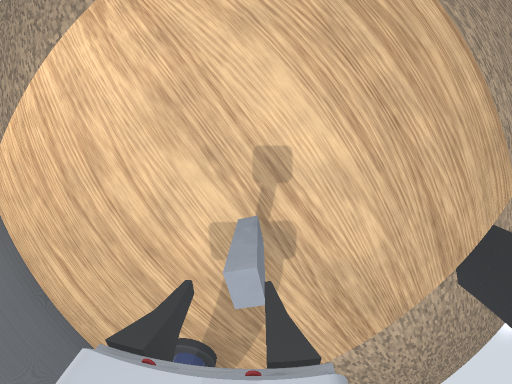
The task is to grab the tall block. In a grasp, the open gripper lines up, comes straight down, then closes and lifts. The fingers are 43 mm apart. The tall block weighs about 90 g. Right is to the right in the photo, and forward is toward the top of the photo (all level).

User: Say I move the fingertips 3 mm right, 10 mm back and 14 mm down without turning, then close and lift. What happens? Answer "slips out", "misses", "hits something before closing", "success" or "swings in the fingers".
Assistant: misses
